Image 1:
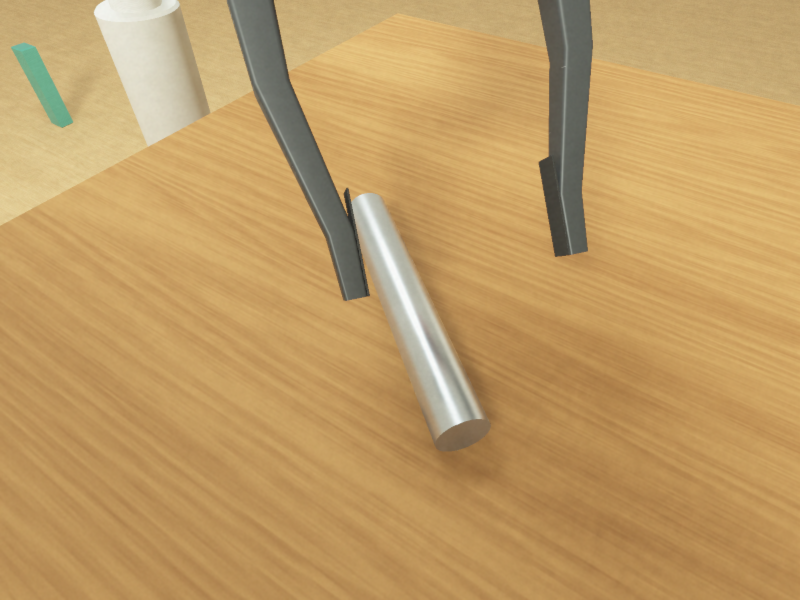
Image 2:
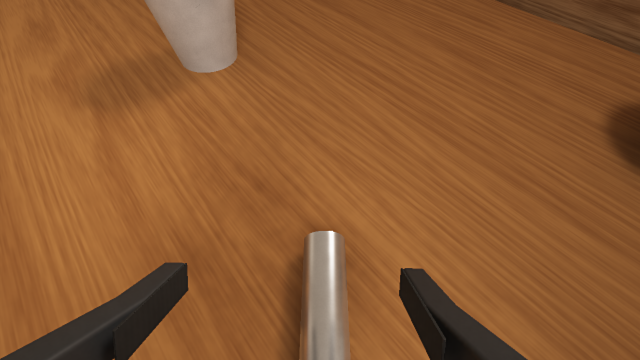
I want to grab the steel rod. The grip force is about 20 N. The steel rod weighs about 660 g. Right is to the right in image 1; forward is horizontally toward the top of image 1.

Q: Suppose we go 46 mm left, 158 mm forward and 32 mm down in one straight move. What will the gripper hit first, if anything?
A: Nothing
